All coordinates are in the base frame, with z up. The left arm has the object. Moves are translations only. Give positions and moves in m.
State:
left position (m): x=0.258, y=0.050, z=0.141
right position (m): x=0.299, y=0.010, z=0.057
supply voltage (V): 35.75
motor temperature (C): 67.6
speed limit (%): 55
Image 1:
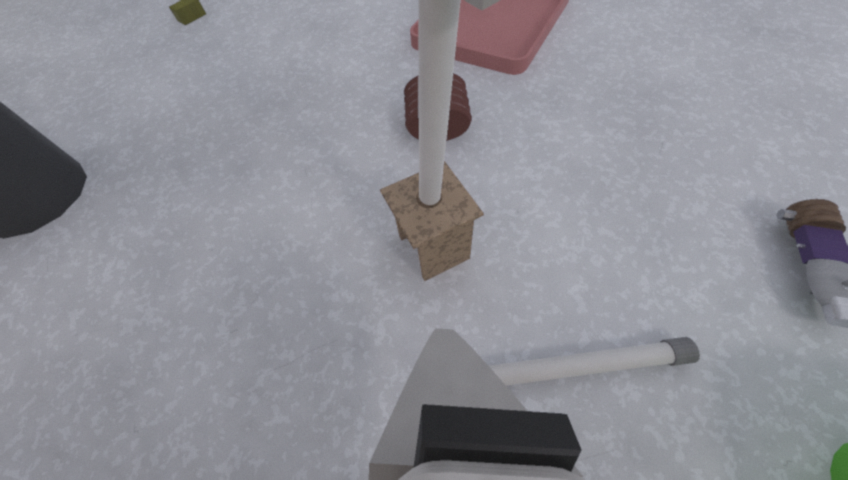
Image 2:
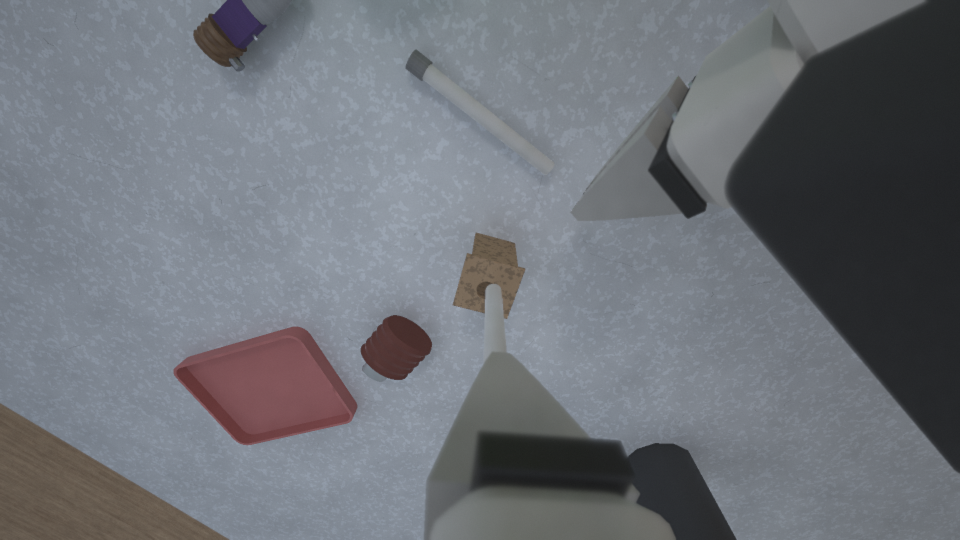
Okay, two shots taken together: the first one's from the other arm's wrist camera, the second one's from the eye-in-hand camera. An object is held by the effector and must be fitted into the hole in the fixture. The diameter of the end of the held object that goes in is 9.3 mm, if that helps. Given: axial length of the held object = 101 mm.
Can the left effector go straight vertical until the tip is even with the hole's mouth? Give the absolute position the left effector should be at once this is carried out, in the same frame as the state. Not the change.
x=0.258, y=0.050, z=0.131
